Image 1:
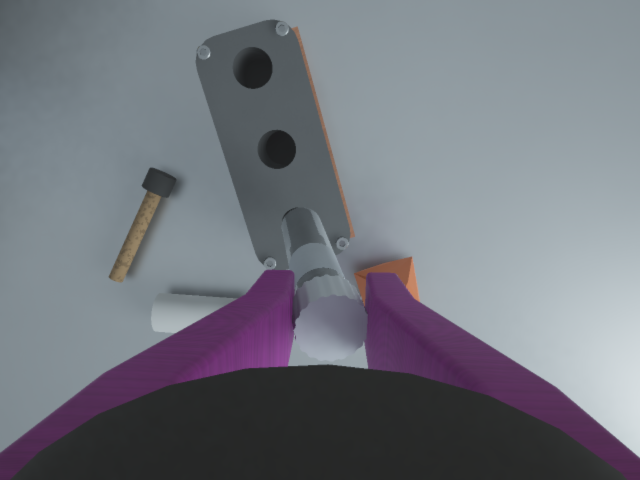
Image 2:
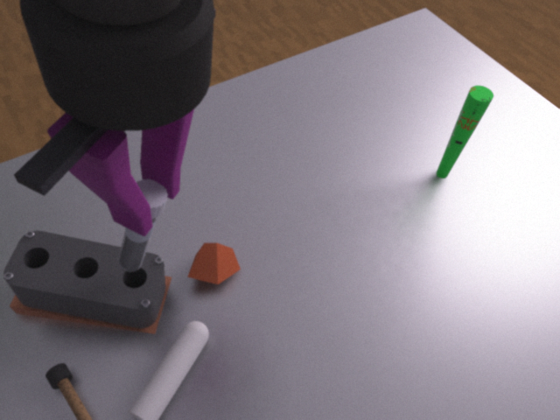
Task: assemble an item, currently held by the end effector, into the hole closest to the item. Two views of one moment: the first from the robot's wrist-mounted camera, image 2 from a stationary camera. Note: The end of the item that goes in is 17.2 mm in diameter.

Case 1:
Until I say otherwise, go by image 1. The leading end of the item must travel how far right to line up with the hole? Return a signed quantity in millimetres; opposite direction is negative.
-1.6
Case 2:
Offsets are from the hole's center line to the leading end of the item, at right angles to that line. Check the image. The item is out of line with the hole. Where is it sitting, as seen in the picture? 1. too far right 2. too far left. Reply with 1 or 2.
1
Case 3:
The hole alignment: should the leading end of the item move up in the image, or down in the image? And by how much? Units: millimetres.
down, 3.6 mm
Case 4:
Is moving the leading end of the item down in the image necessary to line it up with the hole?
yes
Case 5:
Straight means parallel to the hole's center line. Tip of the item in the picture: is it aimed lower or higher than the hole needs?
higher
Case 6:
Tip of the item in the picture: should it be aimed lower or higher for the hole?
lower
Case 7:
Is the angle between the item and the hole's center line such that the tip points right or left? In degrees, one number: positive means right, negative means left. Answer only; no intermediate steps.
-8
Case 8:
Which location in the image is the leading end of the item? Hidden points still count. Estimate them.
[301, 225]
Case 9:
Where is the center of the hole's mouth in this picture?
[299, 225]
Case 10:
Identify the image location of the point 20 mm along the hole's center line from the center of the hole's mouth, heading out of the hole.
[297, 234]
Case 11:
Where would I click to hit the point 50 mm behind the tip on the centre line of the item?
[316, 275]
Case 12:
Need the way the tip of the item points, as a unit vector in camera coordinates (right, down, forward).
[-0.14, -0.37, 0.92]
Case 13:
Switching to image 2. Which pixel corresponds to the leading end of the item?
[129, 262]
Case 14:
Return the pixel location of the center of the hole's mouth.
[134, 277]
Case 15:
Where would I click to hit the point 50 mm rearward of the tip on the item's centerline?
[140, 224]
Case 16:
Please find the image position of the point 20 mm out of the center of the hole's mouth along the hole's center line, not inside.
[132, 265]
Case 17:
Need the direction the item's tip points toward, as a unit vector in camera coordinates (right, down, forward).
[-0.37, 0.57, 0.74]
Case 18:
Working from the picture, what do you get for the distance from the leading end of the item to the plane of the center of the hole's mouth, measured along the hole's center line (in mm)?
18.9 mm
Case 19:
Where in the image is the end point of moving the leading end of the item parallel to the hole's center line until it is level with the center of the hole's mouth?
[132, 273]
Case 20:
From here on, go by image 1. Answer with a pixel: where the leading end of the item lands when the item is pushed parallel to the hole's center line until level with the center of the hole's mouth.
[302, 218]
